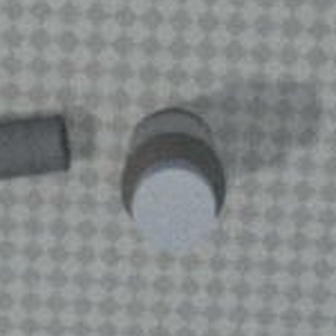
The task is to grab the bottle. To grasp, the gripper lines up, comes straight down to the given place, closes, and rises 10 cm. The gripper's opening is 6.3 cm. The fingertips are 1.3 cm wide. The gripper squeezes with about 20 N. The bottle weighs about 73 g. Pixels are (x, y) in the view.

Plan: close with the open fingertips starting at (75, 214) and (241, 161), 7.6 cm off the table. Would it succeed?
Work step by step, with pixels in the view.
Way in: clear.
The fingers overlap it by 2.2 cm from their tips.
Width at the pads: 3.2 cm
Once gripped, the pads press on it about 25° from head-on.
Weight: about 73 g
Center of mass: (172, 173), 0.4 cm horizontally from the middle of where it's gripped
The pads can hold that.
Answer: Yes
